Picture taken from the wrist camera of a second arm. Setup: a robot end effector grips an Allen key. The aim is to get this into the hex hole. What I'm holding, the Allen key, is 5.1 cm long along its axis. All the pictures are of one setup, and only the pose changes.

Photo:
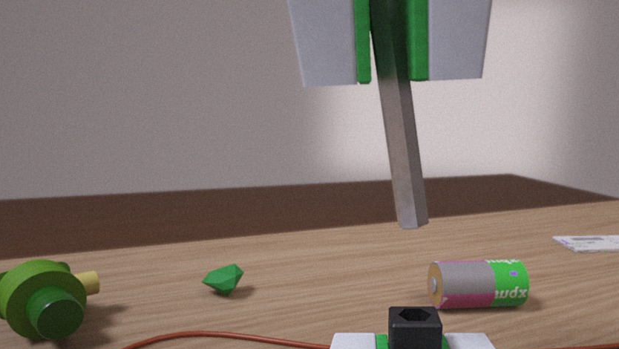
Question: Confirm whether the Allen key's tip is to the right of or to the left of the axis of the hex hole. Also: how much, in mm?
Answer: Left, 1 mm

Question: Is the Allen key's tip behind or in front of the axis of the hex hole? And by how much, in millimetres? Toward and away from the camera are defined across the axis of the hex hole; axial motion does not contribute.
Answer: Behind, 3 mm
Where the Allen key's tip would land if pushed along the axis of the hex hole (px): (411, 307)

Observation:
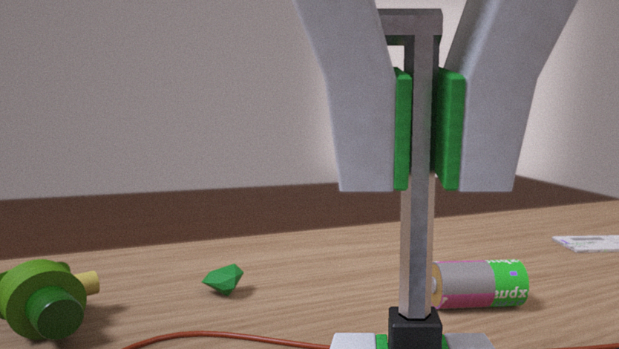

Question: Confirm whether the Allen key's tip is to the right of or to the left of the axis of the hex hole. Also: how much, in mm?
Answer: 0 mm

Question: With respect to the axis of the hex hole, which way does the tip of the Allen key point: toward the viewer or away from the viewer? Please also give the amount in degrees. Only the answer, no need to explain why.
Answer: 0°

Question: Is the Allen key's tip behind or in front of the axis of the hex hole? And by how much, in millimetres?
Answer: 0 mm
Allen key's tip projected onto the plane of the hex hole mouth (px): (414, 314)

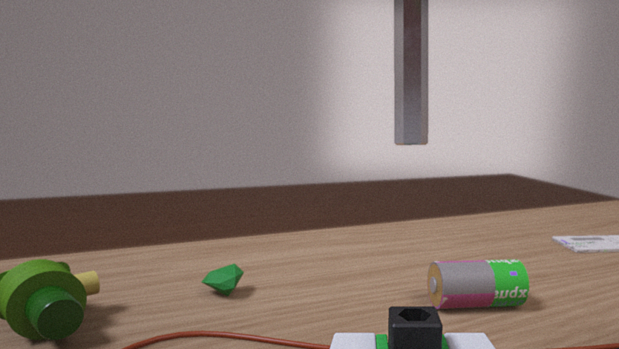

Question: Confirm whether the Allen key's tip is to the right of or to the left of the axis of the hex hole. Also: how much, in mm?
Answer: Left, 1 mm

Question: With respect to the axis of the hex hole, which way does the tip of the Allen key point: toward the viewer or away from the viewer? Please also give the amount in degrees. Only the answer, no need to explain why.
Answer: Toward, 6°

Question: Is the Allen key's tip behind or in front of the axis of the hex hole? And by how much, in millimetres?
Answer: Behind, 1 mm
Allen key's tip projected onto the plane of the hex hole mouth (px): (407, 311)

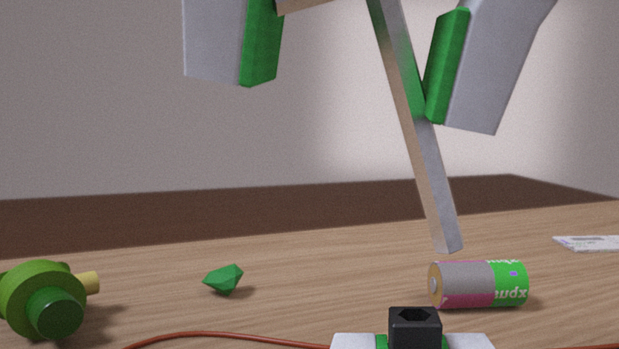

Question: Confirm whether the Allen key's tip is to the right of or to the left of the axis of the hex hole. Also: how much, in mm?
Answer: Right, 6 mm

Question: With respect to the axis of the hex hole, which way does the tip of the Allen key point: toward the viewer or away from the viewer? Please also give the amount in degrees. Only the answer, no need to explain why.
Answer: Away, 5°

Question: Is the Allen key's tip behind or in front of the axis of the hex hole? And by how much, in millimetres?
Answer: Behind, 4 mm
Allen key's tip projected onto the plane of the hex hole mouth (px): (448, 306)

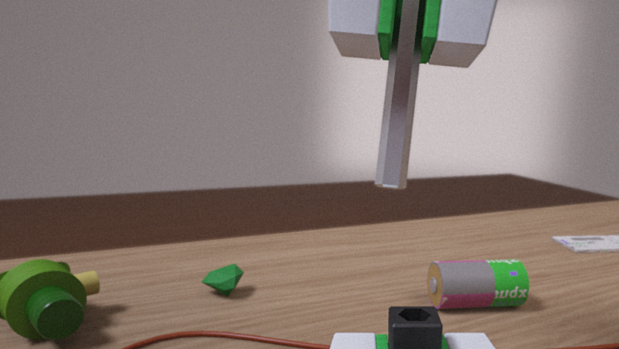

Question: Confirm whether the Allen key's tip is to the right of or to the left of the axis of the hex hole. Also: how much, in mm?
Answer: Left, 5 mm

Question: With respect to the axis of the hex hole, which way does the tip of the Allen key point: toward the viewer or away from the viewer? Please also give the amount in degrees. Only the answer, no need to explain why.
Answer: Toward, 14°

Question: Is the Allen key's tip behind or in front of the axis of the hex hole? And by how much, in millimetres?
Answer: Behind, 5 mm
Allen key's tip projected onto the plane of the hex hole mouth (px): (388, 301)

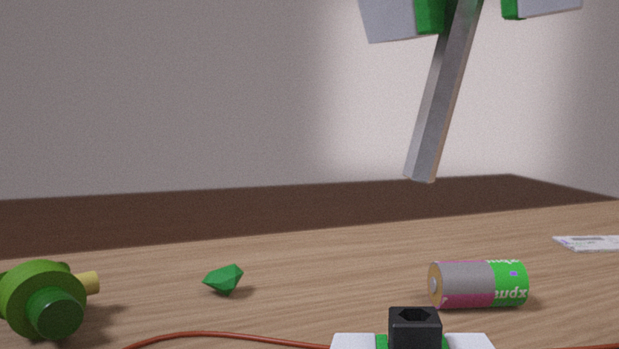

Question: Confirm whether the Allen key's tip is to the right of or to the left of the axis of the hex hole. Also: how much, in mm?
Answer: 0 mm

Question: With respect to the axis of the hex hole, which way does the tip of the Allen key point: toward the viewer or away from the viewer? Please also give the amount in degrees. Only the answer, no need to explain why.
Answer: Toward, 2°

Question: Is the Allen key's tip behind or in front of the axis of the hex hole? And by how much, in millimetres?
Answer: Behind, 1 mm
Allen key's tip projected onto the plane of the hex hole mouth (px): (414, 311)

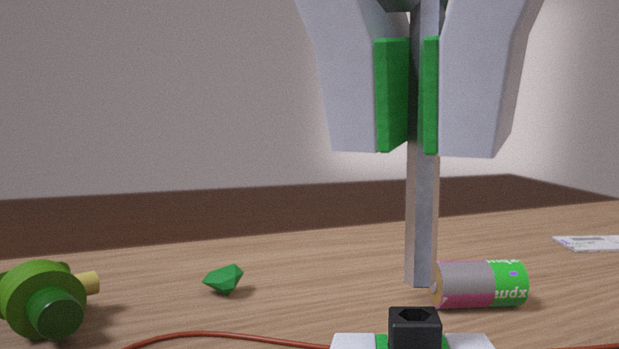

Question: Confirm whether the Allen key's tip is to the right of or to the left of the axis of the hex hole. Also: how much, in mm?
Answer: Right, 1 mm

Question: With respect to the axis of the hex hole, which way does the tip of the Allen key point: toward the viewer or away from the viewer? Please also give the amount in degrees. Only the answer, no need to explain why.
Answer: 0°

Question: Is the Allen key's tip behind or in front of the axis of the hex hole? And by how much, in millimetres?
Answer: Behind, 1 mm
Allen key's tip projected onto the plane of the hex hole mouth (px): (419, 311)

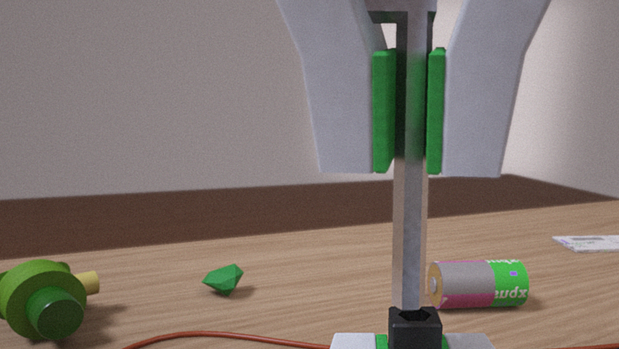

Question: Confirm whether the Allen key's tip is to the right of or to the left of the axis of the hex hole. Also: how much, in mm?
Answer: Left, 1 mm

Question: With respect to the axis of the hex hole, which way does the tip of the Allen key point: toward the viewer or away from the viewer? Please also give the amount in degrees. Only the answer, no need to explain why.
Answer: 0°

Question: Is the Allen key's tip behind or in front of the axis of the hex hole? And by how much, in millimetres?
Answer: In front, 3 mm
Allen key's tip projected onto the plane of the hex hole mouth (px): (407, 322)
